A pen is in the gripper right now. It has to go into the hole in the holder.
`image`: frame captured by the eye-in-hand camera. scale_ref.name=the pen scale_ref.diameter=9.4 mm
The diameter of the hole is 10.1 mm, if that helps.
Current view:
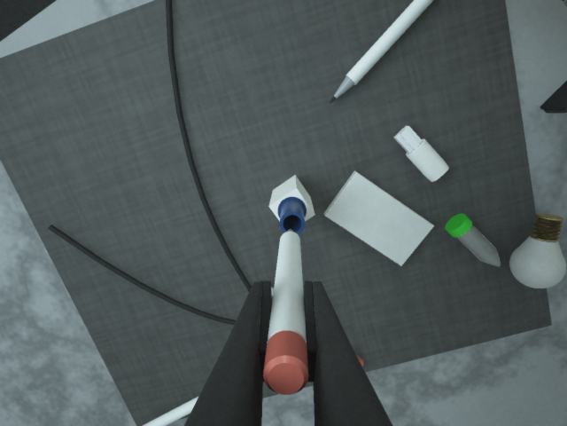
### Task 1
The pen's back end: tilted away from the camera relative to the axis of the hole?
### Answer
no
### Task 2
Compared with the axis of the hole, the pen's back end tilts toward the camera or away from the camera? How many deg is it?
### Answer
toward, 2°
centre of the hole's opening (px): (292, 223)
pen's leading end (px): (290, 229)
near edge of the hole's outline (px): (292, 214)
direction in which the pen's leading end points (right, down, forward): [0.03, -0.22, 0.97]
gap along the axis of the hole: 8.4 mm
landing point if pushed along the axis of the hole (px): (290, 224)
